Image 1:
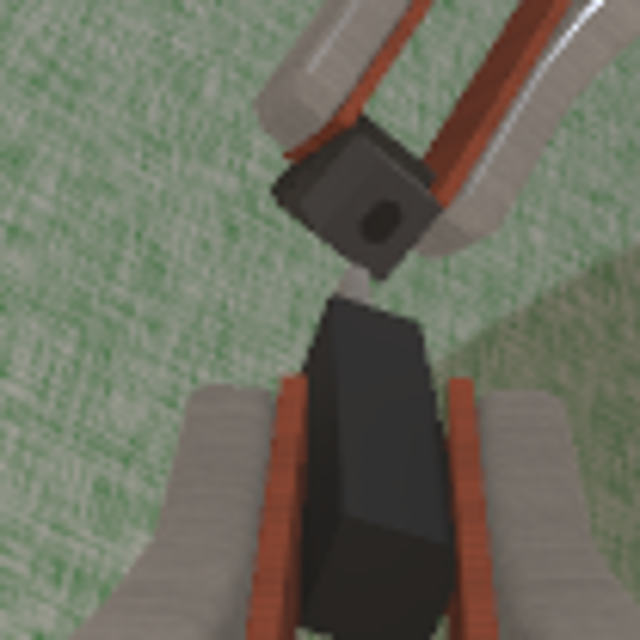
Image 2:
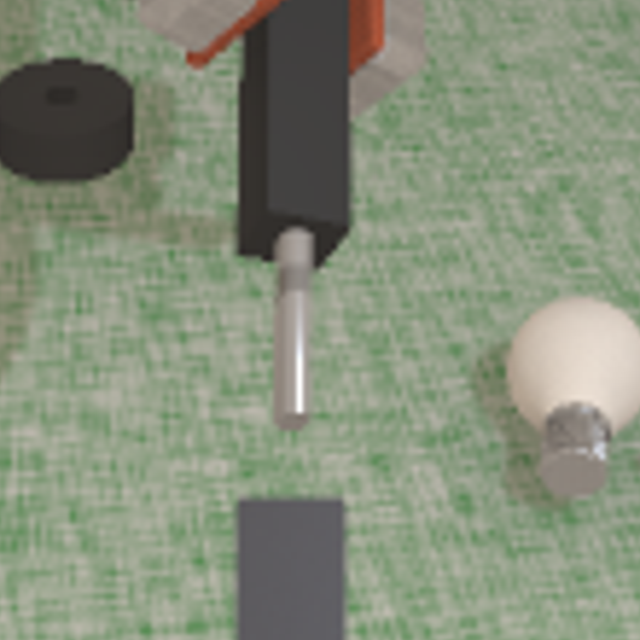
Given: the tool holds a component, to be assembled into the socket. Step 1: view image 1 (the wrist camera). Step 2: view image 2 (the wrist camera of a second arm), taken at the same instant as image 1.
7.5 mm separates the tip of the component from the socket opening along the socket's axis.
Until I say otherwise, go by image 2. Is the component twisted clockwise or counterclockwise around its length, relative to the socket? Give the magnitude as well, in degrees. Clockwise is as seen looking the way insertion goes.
Hard to tell from this view: probably between 12° counterclockwise and 45° counterclockwise. A closer look or another angle would help.
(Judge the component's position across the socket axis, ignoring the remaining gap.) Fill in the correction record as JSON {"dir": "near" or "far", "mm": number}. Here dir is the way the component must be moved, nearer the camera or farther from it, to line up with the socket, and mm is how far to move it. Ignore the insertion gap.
{"dir": "near", "mm": 4.8}
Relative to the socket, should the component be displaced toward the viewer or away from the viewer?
Toward the viewer
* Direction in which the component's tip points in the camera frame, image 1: [-0.05, -0.16, 0.99]
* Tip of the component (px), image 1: (352, 286)
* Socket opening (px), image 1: (381, 222)
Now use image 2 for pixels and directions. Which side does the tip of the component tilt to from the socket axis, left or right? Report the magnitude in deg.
0°
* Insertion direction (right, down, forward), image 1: [-0.14, -0.06, 0.99]
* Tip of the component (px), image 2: (293, 421)
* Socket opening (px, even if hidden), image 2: (290, 511)
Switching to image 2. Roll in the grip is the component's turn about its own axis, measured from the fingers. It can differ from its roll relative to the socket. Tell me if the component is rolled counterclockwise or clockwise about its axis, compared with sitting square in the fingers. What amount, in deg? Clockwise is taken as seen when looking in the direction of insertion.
Unclear from this view: probably between 47° clockwise and 13° clockwise. I'd look again from closer, or from another side.
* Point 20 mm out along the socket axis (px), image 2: (290, 229)
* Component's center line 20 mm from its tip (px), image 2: (293, 177)
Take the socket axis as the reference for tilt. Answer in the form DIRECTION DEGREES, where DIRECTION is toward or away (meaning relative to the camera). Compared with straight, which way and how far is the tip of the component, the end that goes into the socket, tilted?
toward 7
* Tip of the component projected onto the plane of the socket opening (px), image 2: (293, 527)
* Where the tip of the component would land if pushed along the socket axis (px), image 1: (341, 266)
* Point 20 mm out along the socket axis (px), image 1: (419, 274)
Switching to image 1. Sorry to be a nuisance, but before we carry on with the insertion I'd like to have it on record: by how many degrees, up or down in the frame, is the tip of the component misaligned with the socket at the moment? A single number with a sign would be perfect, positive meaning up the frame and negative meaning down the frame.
+6°
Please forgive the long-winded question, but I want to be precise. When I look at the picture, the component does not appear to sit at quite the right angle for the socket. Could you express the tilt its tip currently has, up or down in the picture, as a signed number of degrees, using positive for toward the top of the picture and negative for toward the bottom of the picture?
+6°
